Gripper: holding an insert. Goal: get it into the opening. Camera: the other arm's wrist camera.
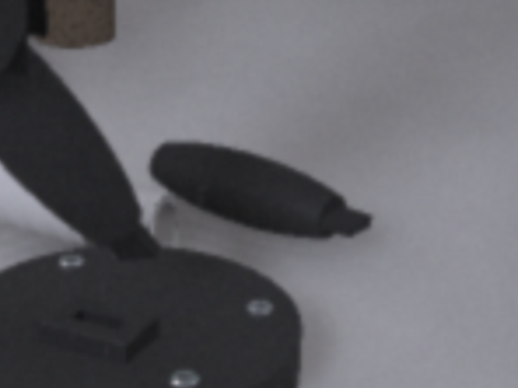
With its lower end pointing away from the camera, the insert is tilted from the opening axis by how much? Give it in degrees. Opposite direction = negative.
13

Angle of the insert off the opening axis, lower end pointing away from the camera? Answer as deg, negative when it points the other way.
13

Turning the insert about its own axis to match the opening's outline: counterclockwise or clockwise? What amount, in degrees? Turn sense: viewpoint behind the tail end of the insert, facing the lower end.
Unclear from this view: somewhere between 17 deg clockwise and 19 deg counterclockwise. A closer look or another angle would help.

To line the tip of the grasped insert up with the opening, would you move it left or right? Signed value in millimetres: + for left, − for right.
8.0

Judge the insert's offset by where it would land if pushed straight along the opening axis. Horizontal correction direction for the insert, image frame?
left

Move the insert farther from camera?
No

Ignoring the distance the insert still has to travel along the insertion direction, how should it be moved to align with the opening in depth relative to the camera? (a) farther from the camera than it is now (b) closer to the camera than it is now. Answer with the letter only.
b

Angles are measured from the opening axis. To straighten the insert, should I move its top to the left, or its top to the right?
Top to the right

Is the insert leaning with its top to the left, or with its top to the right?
Top to the left
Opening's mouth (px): (99, 318)
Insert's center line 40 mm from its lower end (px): (8, 95)
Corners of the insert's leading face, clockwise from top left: (127, 250), (160, 247), (155, 257), (122, 261)
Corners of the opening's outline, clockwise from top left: (71, 317), (82, 308), (127, 320), (116, 329)
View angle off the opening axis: 62 deg
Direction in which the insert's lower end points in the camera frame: [0.52, 0.57, 0.63]
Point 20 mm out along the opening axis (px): (95, 218)
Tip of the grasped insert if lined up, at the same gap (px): (97, 264)
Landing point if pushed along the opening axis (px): (142, 308)
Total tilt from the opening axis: 35 deg
